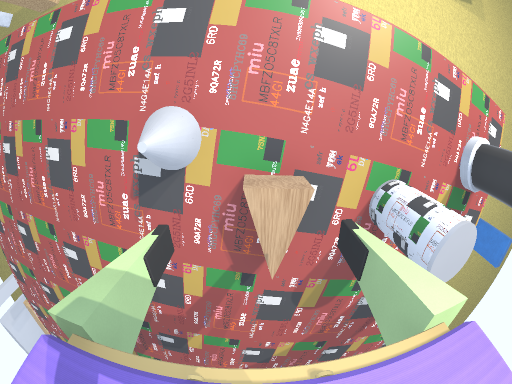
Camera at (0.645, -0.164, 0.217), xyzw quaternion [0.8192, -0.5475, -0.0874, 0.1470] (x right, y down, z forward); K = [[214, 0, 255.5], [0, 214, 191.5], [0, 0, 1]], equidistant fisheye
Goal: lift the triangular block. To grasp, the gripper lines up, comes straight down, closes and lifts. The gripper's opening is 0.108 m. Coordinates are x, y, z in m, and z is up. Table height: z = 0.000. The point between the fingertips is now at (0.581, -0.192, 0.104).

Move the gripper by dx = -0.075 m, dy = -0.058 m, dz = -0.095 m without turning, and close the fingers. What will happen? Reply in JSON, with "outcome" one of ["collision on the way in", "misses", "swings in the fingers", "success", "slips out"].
{"outcome": "success"}

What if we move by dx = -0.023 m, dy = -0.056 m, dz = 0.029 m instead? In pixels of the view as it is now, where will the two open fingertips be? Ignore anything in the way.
(238, 321) and (392, 300)

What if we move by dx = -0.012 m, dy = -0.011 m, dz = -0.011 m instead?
(188, 248) and (337, 243)

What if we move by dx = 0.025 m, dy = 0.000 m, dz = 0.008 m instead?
(176, 211) and (363, 204)

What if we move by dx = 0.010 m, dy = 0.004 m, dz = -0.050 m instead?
(190, 195) and (319, 191)

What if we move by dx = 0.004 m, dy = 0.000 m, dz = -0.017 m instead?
(180, 221) and (333, 216)

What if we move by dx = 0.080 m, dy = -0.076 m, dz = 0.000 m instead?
(337, 170) and (453, 171)

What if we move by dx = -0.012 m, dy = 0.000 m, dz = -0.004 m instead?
(170, 247) and (328, 243)

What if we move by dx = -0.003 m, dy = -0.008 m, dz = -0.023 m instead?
(190, 229) and (334, 224)
